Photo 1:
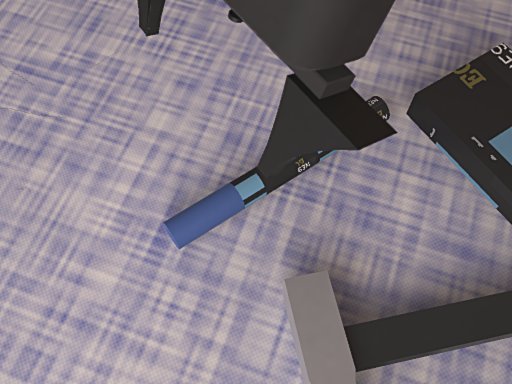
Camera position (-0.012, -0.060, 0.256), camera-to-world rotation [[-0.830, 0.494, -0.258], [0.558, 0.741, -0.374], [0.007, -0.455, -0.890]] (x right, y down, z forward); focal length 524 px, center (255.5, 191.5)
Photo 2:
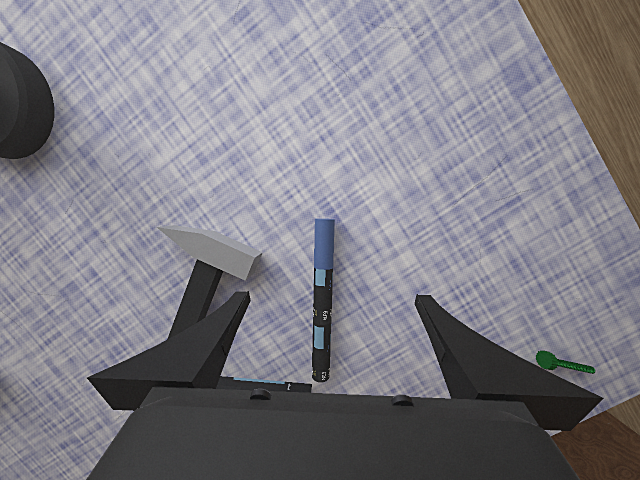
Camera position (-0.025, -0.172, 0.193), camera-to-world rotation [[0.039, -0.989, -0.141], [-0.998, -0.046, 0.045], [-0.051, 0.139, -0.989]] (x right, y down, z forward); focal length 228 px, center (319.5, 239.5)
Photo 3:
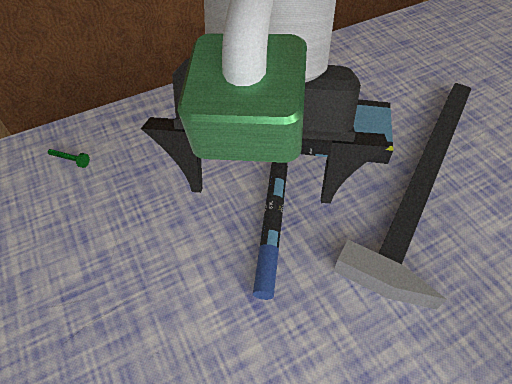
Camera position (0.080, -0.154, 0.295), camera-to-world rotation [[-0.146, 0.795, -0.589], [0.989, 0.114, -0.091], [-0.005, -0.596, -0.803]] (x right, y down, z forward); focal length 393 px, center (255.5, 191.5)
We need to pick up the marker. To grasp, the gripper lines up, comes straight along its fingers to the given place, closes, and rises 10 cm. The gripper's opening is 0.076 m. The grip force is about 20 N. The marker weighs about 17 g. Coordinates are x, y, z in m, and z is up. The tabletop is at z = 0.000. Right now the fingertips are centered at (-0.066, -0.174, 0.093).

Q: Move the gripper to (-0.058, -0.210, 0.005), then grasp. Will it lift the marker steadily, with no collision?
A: No.

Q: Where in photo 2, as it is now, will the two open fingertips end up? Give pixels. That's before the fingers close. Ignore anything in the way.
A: (329, 249) and (422, 249)

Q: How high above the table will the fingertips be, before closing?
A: 0.005 m
